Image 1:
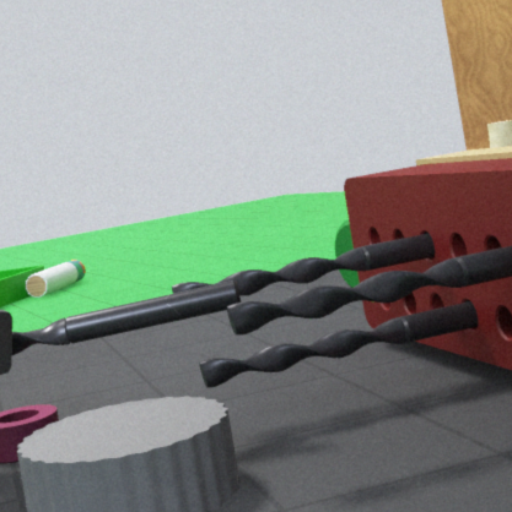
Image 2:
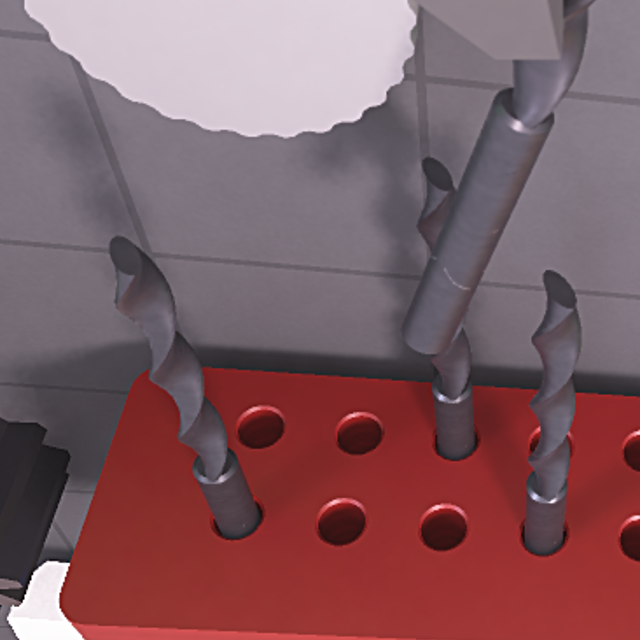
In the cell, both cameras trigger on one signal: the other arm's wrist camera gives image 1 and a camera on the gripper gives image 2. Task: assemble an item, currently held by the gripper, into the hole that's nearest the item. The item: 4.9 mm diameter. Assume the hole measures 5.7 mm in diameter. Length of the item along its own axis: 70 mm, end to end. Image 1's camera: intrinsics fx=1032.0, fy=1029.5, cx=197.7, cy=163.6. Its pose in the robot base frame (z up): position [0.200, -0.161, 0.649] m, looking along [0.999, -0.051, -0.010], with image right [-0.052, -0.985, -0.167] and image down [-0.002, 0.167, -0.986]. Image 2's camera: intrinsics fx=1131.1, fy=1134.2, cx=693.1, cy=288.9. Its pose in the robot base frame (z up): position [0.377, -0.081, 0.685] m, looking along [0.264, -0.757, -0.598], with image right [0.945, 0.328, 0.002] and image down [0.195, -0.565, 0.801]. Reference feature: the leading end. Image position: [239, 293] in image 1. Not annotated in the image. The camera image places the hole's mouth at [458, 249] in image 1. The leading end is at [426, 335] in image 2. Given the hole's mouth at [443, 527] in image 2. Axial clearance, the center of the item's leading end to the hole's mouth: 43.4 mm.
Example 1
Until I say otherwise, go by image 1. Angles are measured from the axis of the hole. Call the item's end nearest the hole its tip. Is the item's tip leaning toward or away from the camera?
It's leaning toward the camera.
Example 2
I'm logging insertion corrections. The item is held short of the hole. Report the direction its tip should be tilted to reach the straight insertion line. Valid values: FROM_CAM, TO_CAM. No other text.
FROM_CAM
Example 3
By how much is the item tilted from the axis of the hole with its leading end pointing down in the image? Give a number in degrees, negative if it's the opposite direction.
-1
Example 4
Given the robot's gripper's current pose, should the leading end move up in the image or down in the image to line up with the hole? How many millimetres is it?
0.2 mm down
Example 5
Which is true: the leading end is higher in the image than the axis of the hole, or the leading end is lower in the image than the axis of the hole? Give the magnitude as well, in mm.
0.2 mm higher
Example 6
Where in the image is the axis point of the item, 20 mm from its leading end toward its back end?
[129, 317]
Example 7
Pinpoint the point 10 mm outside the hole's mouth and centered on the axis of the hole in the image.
[409, 258]
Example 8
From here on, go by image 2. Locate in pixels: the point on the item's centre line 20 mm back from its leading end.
[484, 201]
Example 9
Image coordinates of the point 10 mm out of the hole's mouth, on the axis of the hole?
[440, 491]
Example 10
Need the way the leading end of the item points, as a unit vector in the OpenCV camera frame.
[-0.41, 0.59, 0.70]
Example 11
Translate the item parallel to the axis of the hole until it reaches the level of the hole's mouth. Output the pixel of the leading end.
[445, 528]
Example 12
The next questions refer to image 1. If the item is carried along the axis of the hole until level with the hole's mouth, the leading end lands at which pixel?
[457, 248]
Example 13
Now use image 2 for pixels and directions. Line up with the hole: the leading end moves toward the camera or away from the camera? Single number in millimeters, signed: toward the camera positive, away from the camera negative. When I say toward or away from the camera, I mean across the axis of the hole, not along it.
-0.2
